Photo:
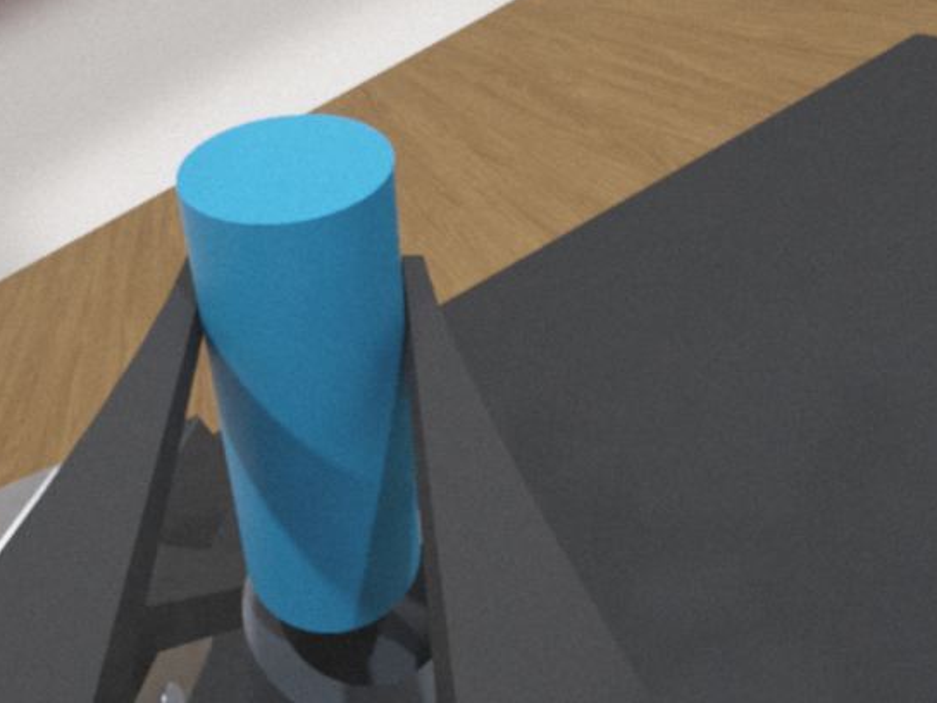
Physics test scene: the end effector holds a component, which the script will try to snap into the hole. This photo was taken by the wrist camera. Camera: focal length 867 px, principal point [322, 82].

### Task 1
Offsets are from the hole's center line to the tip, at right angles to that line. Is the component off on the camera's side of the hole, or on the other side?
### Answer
the other side

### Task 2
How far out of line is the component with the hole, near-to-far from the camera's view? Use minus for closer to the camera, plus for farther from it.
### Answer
+1.4 mm

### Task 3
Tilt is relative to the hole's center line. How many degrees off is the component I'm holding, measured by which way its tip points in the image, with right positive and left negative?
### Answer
5°

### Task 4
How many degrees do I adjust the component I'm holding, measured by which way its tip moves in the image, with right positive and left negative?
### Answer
-5°

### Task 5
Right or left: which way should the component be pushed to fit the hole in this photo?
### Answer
It should be pushed to the right.
